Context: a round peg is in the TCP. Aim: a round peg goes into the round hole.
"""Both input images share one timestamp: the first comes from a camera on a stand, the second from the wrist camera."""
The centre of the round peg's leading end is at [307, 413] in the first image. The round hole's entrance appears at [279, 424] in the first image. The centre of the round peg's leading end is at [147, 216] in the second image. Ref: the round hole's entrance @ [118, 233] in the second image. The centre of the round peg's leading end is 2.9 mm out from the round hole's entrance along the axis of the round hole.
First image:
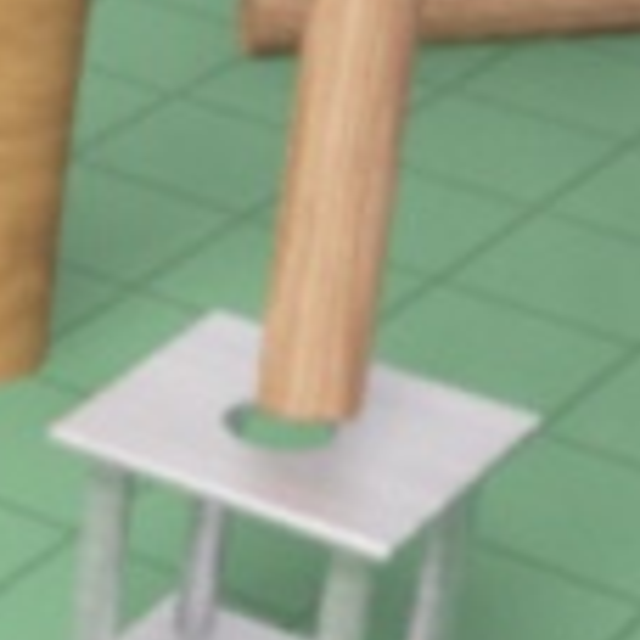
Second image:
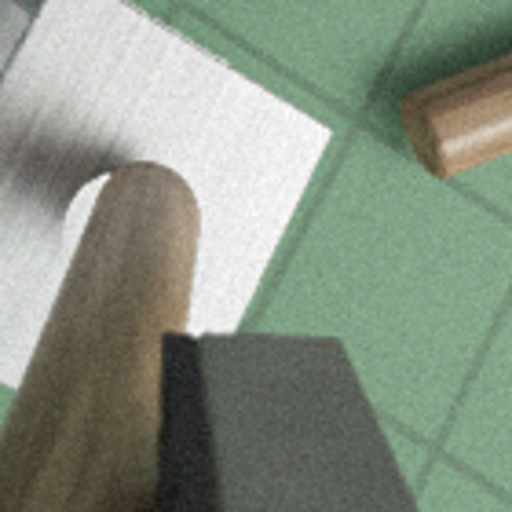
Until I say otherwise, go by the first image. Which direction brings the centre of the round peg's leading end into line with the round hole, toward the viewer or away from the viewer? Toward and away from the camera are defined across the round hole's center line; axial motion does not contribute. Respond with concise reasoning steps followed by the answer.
The first image: tip at [307, 413], round hole at [279, 424]
The second image: tip at [147, 216], round hole at [118, 233]
Let g be the gap along the axis, d the offset away from the first image's camera, and s the offset to the right in the first image
s ≈ 2.7 mm
In the first image it looks 1.5 mm out along the axis: 0.88 g + 0.47 d = 1.5
In the second image it looks 0.8 mm out along the axis: 0.36 g - 0.67 d - 0.65 s = 0.8
Solving: g = 2.9 mm, d = -2.3 mm
Answer: away

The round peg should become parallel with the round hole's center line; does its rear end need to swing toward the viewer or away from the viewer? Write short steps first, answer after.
If it were straight, the round peg would be seen about 62° from end-on
It's seen about 82° from end-on
Its rear end leans 82 - 62 = 20° away from the viewer, so its tip points toward the viewer
Answer: toward

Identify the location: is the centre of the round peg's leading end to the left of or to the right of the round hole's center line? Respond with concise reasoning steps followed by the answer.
Tip at [307, 413], round hole at [279, 424]
Gap along the axis ≈ 2.9 mm
Pushed straight in, it lands at [303, 437]
Its miss has a component of 25.6 px to the right
Scale that way ≈ 9.39 px/mm
Offset = 25.6 / 9.39 = 2.7 mm
Answer: right
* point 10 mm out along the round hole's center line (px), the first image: [292, 341]
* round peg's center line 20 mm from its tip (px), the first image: [333, 225]
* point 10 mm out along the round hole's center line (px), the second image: [141, 264]
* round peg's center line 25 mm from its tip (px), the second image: [127, 292]
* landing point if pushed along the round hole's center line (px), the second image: [141, 208]
